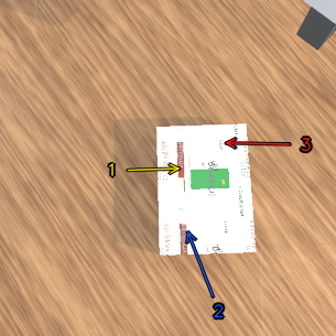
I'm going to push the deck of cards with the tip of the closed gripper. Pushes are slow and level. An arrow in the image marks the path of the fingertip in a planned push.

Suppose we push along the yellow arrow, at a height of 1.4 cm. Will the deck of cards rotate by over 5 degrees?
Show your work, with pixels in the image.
The push goes from [127, 170] to [178, 168].
In the image, it goes mostly right.
The center of mass is at [203, 189].
The push's line passes above the center of mass.
Pushing right, above the center of mass, turns it clockwise.
Answer: Yes
